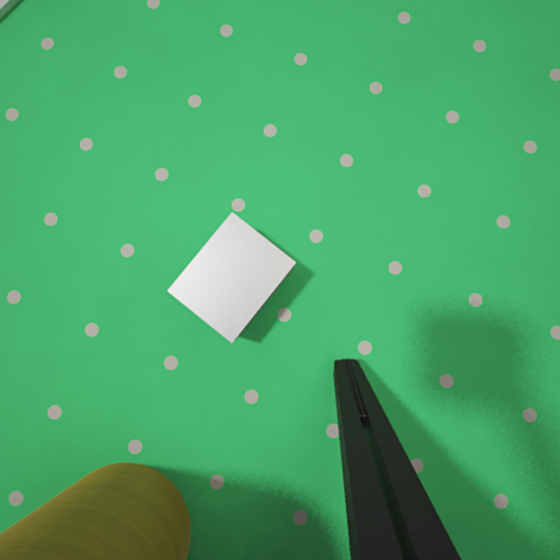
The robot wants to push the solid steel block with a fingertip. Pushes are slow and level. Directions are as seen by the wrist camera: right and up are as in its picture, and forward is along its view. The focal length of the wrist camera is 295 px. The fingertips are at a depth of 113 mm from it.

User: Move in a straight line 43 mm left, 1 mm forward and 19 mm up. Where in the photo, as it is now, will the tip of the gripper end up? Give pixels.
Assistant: [234, 313]

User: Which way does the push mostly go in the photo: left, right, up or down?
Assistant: left

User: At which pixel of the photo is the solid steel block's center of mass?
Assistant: [235, 278]

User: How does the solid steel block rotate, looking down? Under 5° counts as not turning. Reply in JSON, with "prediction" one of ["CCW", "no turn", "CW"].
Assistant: {"prediction": "CW"}

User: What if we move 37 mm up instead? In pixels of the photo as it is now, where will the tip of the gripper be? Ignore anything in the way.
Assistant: [344, 268]
